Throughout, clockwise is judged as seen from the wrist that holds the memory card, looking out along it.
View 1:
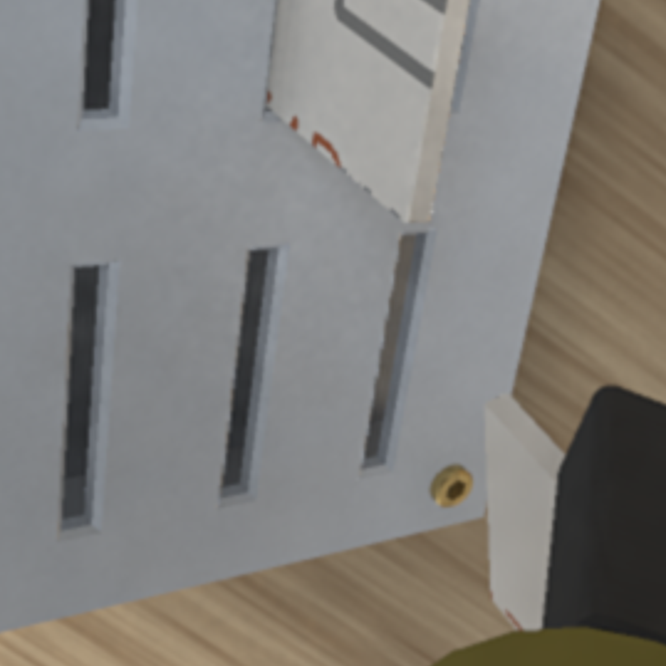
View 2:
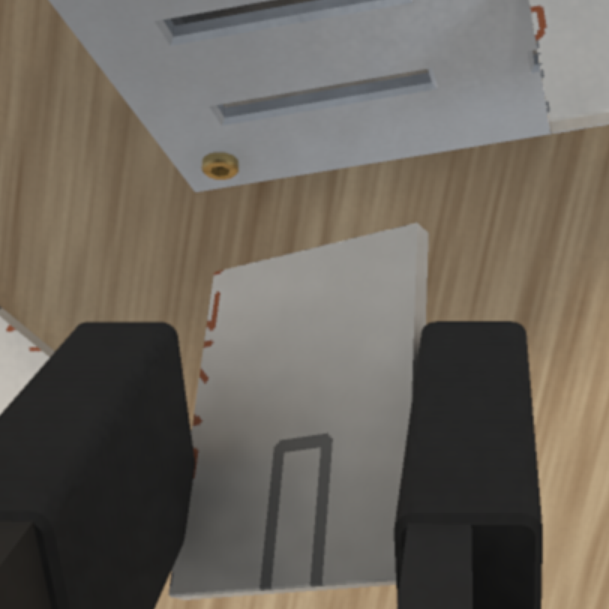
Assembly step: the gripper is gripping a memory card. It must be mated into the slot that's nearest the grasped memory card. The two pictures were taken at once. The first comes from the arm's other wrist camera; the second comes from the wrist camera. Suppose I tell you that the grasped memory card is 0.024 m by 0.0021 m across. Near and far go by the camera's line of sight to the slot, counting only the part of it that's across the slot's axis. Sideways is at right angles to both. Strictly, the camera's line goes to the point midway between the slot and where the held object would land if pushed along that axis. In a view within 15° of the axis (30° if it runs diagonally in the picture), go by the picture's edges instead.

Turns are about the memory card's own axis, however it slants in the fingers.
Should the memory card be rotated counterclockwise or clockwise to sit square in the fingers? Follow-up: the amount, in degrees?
25 deg clockwise
